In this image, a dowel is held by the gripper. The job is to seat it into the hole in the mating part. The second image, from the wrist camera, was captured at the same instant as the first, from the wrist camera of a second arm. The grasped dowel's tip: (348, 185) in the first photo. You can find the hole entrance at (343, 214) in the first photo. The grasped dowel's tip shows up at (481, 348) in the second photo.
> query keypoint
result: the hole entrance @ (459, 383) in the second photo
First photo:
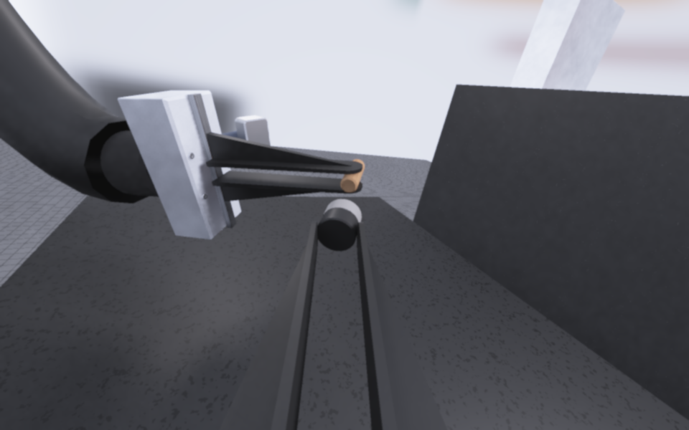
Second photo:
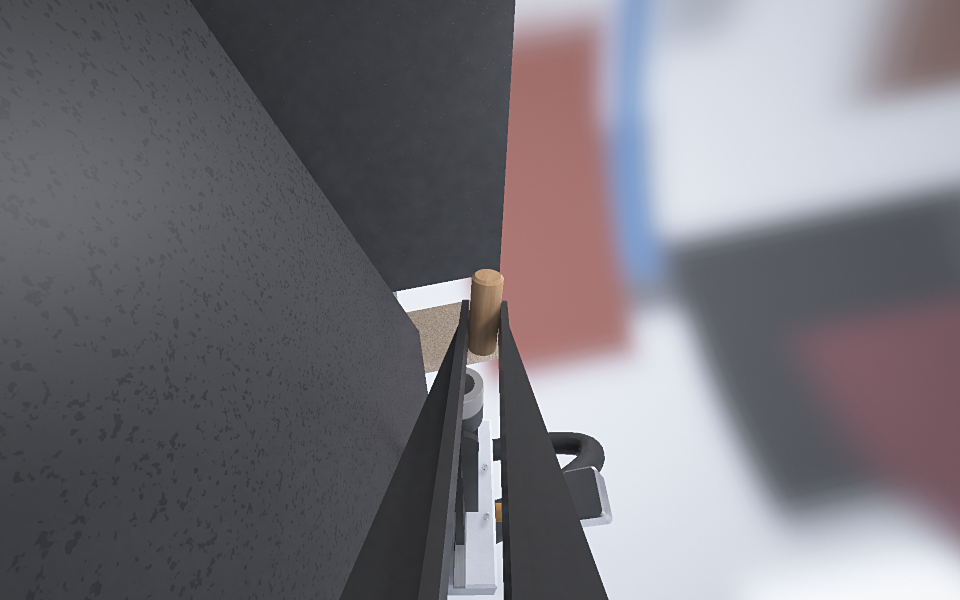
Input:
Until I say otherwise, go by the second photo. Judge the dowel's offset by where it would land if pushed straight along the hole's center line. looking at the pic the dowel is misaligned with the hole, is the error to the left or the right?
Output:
to the right
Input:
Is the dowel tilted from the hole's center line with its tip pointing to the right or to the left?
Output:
Left
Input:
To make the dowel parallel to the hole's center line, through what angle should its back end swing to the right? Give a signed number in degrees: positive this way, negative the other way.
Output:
-3
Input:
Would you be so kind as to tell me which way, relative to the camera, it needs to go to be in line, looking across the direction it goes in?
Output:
Away from the camera
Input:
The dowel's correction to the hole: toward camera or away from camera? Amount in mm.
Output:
Away from camera, 1.5 mm.
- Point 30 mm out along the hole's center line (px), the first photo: (351, 194)
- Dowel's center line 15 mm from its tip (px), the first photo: (352, 176)
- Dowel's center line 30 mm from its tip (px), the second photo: (486, 290)
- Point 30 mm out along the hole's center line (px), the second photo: (458, 334)
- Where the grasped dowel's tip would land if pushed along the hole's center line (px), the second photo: (480, 385)
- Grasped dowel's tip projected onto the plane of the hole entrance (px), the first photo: (341, 200)
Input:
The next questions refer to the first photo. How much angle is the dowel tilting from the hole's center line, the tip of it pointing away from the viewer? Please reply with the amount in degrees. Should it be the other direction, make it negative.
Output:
3
